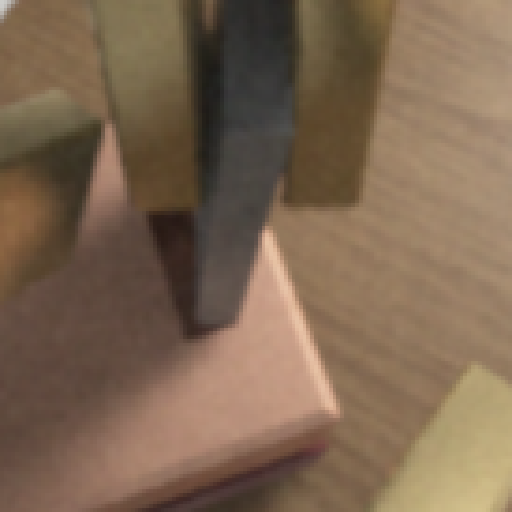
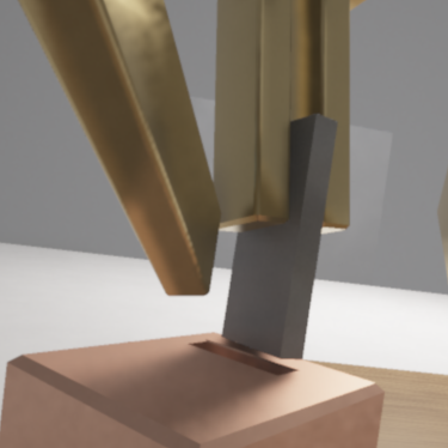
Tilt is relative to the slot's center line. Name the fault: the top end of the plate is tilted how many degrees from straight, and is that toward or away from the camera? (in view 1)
4 degrees away from the camera
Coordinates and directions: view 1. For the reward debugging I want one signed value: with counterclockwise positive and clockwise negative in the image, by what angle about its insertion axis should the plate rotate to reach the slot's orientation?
19°
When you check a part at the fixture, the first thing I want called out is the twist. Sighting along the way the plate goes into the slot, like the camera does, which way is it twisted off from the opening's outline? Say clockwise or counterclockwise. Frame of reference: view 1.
clockwise
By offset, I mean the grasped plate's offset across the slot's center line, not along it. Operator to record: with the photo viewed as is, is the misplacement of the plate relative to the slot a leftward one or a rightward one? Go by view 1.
Rightward
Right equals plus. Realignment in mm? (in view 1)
-6.0 mm
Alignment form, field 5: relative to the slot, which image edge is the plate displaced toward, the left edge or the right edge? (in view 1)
Right edge
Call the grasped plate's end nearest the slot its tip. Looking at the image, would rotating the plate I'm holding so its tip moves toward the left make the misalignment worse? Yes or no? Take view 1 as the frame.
Yes
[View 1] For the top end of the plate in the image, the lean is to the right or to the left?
right
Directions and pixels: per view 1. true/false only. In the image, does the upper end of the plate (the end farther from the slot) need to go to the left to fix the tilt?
true
